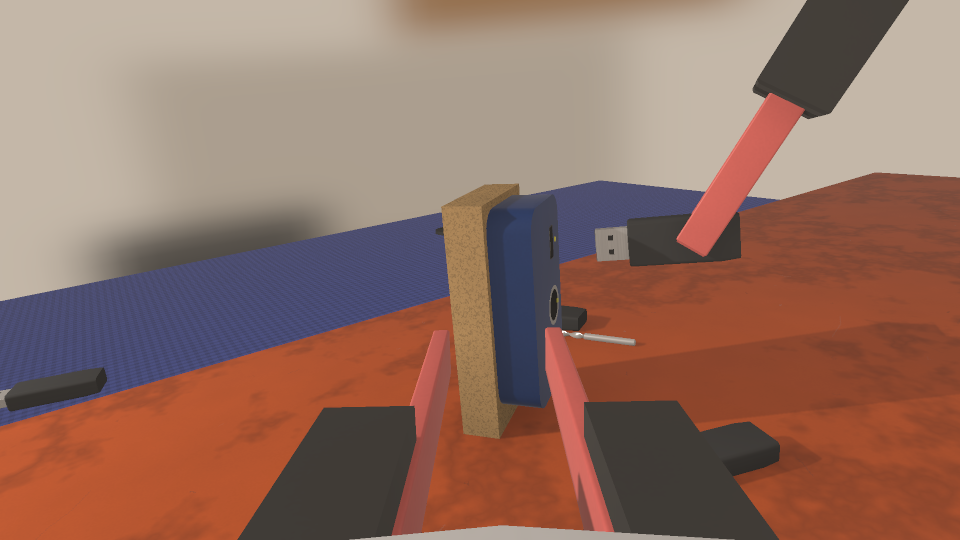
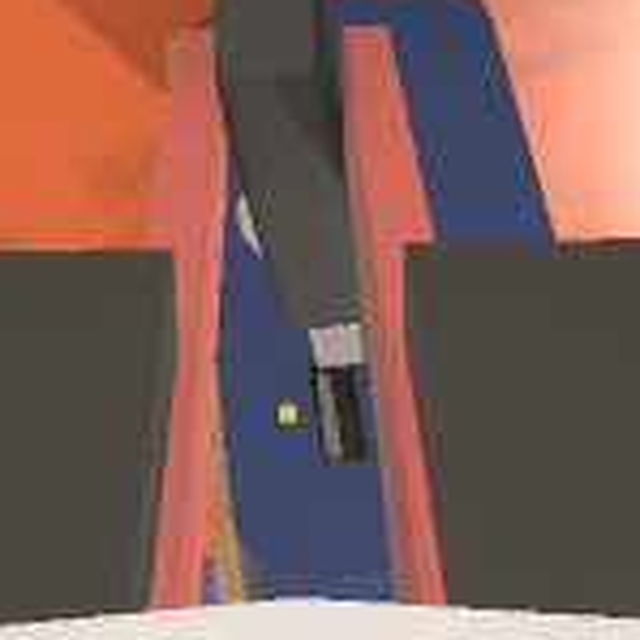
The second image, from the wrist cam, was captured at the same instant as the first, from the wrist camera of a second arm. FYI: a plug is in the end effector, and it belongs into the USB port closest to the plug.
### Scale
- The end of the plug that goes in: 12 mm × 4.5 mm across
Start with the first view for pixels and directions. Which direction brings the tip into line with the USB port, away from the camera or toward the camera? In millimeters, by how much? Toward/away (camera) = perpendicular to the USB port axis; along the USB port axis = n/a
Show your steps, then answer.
The first view: tip at (596, 245), USB port at (551, 242)
The second view: tip at (337, 310), USB port at (337, 409)
Let g be the gap along the axis, d the offset away from the first view's camera, and s the offset downward in the first view
s ≈ 0.8 mm
In the first view it looks 16.8 mm out along the axis: 0.97 g + 0.23 d = 16.8
In the second view it looks 0.7 mm across the axis (right is positive): -0.98 d + 0.18 s = 0.7
Solving: g = 17.5 mm, d = -0.6 mm
Answer: Away, 0.6 mm

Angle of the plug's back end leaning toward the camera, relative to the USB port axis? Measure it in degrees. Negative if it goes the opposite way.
-4
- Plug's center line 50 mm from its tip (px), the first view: (738, 234)
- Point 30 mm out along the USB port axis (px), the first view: (630, 243)
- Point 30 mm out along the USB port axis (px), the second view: (326, 241)
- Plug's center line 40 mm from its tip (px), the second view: (280, 71)
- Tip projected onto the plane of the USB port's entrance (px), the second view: (343, 402)
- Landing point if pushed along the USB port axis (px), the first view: (550, 244)
